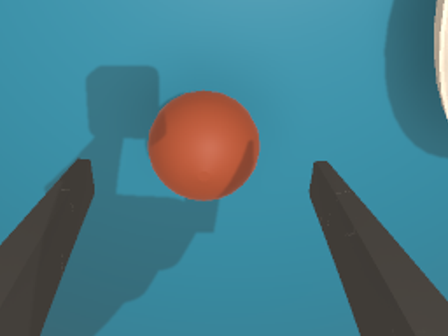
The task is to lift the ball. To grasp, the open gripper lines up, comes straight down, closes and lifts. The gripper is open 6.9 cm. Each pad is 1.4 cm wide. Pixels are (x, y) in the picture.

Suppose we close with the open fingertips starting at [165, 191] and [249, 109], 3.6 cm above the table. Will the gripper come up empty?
No
